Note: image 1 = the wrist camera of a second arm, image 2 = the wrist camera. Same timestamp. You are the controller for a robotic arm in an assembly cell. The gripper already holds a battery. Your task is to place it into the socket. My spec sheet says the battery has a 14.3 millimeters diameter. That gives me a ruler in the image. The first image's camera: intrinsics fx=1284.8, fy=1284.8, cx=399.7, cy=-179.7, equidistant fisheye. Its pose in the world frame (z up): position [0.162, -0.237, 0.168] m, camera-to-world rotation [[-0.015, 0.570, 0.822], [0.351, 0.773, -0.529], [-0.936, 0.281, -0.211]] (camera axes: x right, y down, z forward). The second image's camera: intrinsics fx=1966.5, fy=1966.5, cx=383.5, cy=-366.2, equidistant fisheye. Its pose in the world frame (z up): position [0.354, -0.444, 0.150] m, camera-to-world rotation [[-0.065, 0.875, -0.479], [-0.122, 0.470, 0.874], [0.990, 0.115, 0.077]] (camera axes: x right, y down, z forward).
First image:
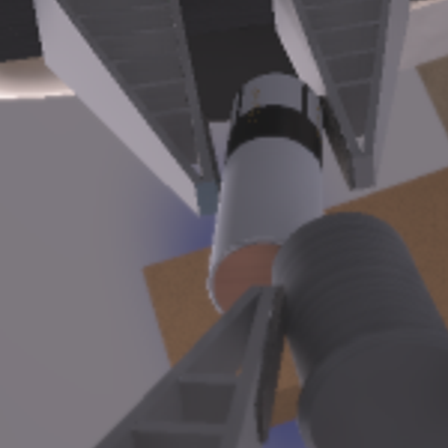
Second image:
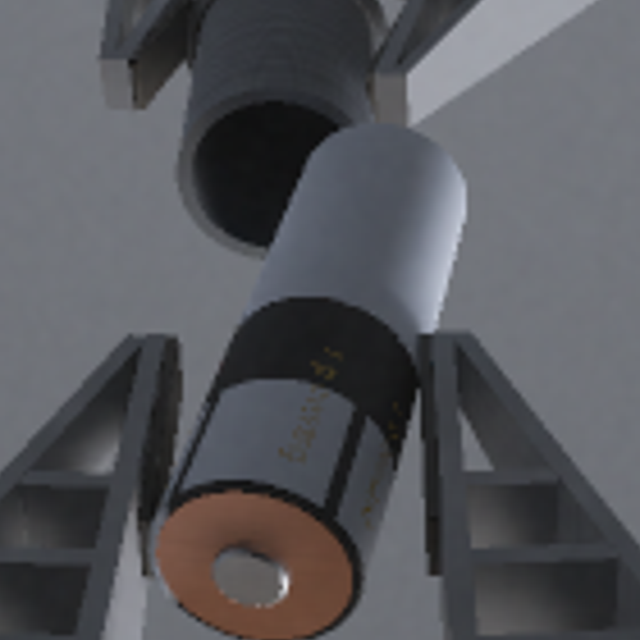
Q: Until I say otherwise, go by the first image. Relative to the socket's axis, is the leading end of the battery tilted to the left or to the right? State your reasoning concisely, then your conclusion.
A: Leading end at (265, 287)
50 mm back along its center line: (277, 113)
If it were straight, that would be at (219, 117)
The difference has a component of 56.3 px to the right
At about 6.33 px/mm, that's 56.3 / 6.33 = 8.9 mm
Its back end leans asin(8.9 / 50) = 10° that way, so its leading end points to the left
=> Left

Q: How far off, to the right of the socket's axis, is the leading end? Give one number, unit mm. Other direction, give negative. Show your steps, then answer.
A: Leading end at (265, 287), socket at (340, 272)
Gap along the axis ≈ 1.3 mm
Pushed straight in, it lands at (267, 293)
Its miss has a component of 76.6 px to the left
Scale that way ≈ 8.19 px/mm
Offset = 76.6 / 8.19 = 9.4 mm
=> -9.4

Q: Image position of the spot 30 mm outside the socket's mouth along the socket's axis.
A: (299, 163)

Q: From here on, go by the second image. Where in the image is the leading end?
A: (384, 193)

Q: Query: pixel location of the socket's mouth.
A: (276, 176)

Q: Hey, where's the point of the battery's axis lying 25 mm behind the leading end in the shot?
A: (328, 356)

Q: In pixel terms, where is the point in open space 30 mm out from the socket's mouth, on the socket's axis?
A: (261, 372)

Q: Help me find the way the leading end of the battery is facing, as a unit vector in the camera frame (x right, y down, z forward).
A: [0.17, -0.24, 0.96]

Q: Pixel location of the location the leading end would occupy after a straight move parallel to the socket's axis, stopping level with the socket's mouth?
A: (384, 185)

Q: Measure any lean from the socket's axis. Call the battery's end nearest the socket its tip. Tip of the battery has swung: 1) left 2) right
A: 2
